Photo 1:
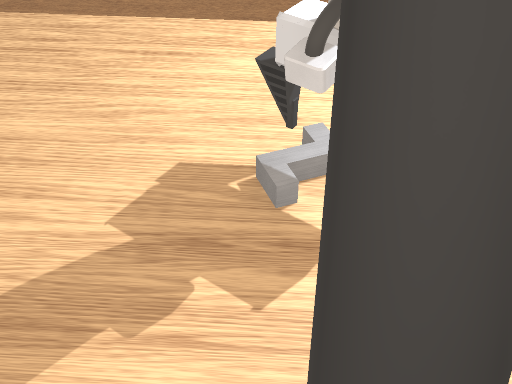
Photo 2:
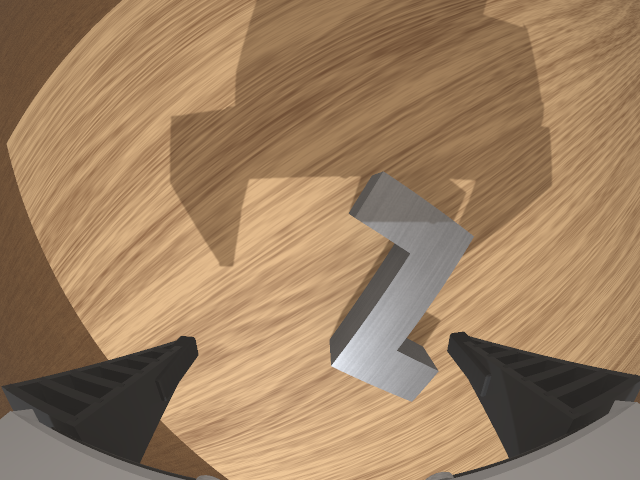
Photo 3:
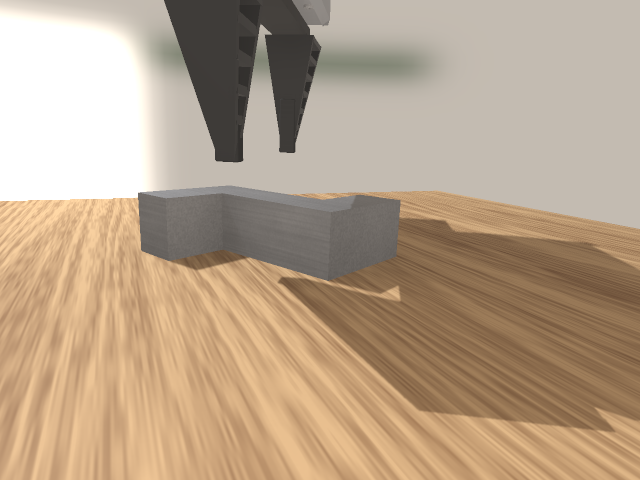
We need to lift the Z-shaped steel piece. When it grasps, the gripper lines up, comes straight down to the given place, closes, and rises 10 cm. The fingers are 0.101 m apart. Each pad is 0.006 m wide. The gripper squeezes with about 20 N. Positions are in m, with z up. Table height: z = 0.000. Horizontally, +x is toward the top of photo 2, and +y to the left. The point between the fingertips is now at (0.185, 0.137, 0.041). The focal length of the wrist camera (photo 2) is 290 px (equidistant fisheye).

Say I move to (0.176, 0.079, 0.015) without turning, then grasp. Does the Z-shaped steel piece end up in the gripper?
No

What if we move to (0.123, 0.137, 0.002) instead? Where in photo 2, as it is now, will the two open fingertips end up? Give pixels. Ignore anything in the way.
(238, 401) and (405, 399)

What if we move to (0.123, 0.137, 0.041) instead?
(221, 447) and (422, 444)

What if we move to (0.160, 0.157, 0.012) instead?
(192, 357) and (383, 360)

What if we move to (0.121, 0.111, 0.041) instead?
(273, 455) and (468, 438)

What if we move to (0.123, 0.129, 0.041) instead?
(237, 449) and (437, 442)
